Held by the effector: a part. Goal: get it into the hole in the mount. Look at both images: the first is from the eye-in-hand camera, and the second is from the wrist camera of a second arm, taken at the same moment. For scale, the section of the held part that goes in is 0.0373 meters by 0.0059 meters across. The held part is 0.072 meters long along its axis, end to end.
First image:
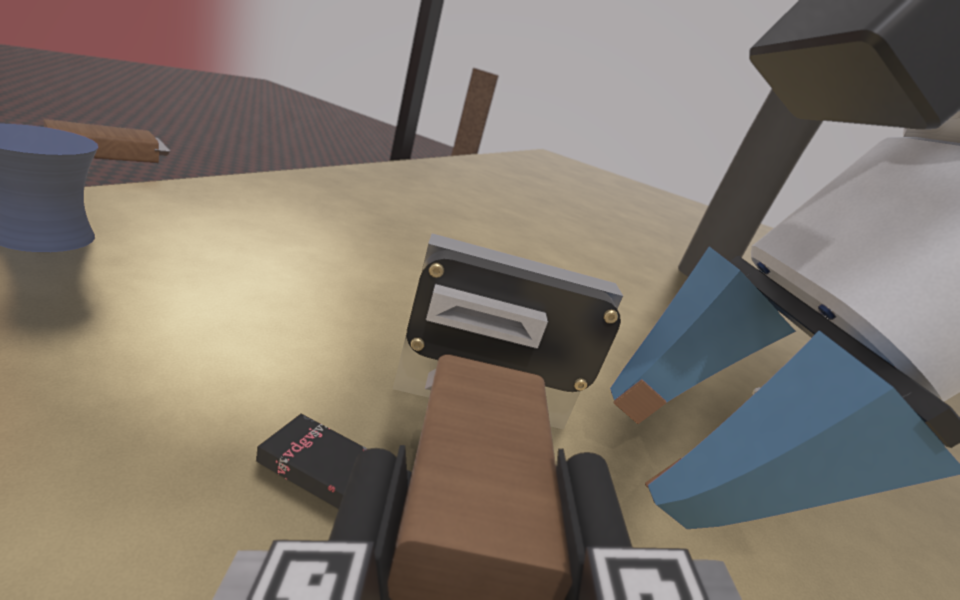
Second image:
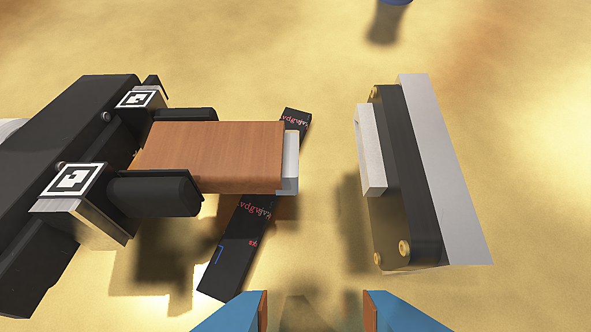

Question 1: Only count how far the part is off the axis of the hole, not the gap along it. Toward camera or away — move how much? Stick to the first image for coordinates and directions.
5.1 mm toward the camera.
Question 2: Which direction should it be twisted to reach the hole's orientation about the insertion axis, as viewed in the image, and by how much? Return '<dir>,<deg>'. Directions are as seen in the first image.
clockwise,2
